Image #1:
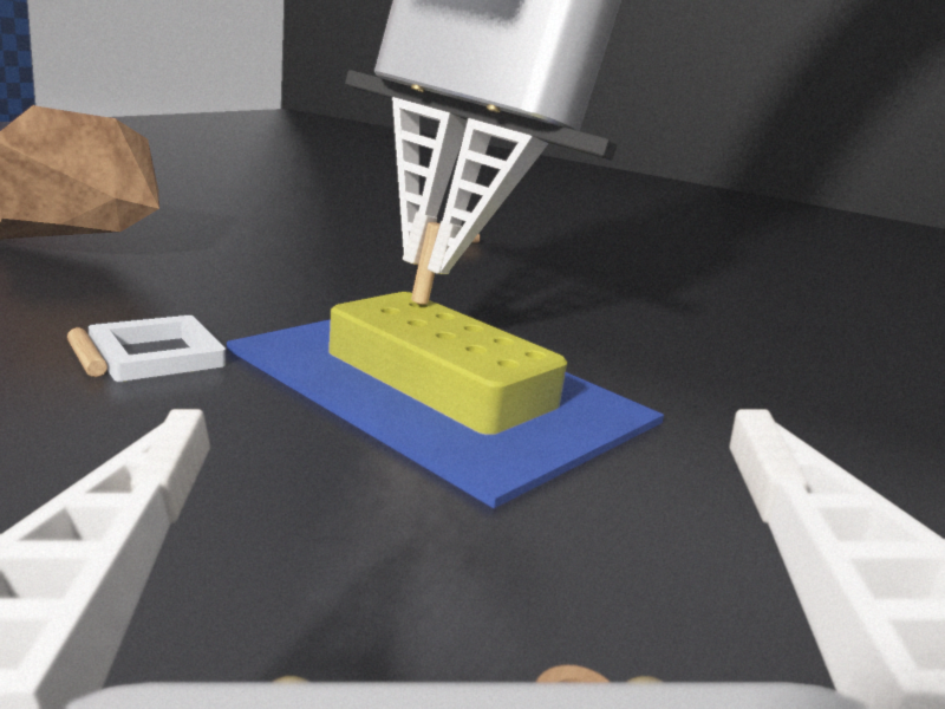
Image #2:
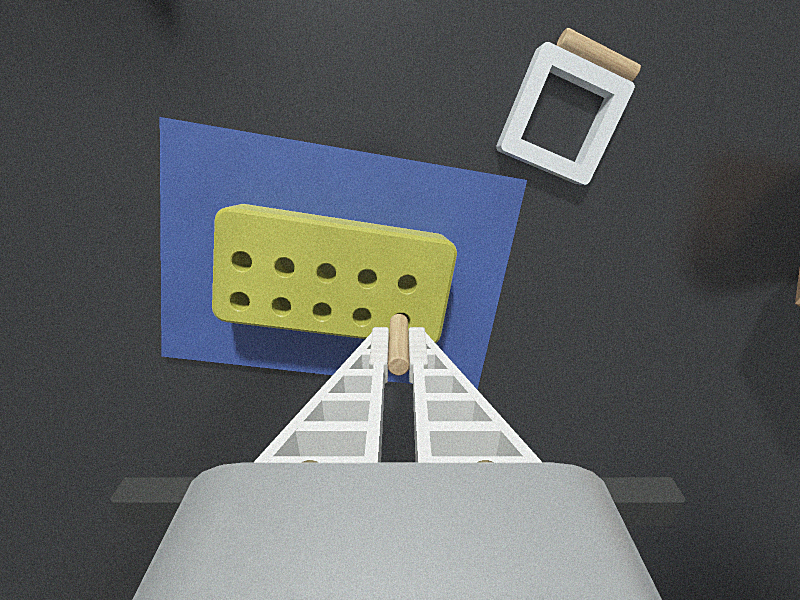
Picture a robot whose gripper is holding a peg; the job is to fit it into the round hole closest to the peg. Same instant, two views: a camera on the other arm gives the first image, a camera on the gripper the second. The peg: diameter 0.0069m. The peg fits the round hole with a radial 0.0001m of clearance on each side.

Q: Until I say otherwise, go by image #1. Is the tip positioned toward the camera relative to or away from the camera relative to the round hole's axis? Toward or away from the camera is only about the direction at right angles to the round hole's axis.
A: toward
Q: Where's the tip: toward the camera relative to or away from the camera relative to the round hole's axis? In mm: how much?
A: 1.2 mm toward
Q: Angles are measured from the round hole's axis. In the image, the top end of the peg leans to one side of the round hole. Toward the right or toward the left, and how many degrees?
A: Toward the right, 7°
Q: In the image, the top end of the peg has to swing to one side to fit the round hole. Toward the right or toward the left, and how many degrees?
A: Toward the left, 7°
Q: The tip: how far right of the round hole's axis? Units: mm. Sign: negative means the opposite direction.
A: 0.3
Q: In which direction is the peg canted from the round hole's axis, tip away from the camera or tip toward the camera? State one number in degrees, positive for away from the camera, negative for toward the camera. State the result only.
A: -3
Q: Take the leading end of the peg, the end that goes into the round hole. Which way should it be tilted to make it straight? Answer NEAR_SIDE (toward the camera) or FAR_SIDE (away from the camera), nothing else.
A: FAR_SIDE
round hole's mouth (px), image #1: (418, 304)
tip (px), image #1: (419, 301)
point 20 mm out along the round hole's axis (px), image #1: (423, 256)
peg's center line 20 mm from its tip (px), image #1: (430, 253)
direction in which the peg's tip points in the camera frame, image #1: [-0.23, 0.92, 0.32]
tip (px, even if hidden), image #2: (398, 321)
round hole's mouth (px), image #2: (401, 322)
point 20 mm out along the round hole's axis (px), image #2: (405, 342)
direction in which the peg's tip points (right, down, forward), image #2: [0.00, -0.39, 0.92]
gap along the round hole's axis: 1.8 mm
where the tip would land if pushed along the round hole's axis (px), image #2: (398, 320)
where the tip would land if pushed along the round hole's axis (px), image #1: (419, 305)
